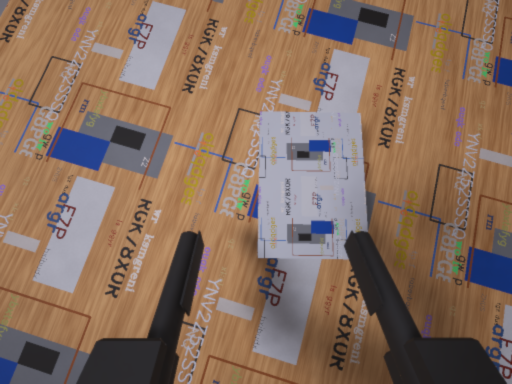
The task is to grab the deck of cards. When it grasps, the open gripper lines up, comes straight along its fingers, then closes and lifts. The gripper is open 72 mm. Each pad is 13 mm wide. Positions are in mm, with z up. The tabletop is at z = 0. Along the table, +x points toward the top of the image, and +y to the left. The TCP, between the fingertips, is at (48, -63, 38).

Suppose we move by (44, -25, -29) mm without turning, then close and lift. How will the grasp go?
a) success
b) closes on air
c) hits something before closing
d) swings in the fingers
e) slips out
a

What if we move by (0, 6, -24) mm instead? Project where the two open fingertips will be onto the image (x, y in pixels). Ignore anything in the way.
(202, 235) and (320, 235)

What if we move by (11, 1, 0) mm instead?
(201, 216) and (343, 216)
